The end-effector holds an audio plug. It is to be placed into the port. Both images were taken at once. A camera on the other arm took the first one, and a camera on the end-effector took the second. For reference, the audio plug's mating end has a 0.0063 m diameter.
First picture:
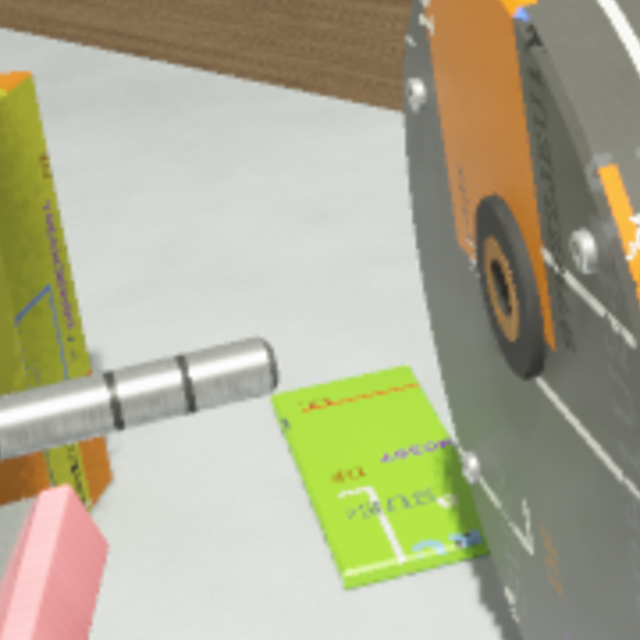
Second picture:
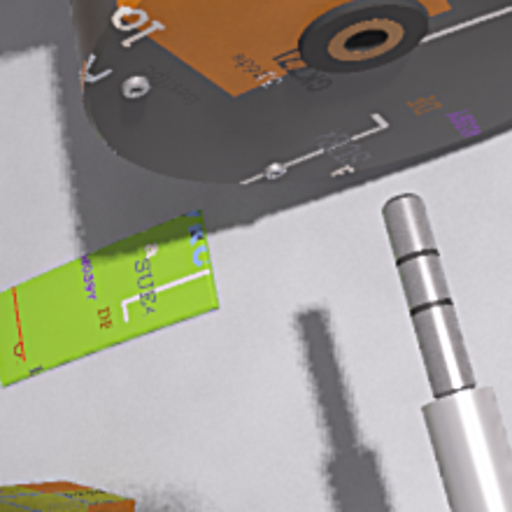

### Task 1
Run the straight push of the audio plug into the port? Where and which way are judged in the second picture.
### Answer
No. Move the audio plug 1.4 mm right and 3.4 mm toward the camera. Then guide it straight in.
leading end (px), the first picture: (274, 363)
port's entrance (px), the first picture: (501, 289)
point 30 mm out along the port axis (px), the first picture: (226, 354)
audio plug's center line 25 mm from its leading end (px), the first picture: (35, 420)
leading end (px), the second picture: (400, 199)
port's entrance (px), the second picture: (365, 40)
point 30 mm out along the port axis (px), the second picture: (416, 221)
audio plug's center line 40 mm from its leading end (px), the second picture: (476, 466)
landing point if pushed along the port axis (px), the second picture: (360, 53)
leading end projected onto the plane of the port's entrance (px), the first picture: (499, 309)
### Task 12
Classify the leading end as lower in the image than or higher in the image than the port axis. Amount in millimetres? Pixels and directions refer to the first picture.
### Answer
lower, 2.1 mm
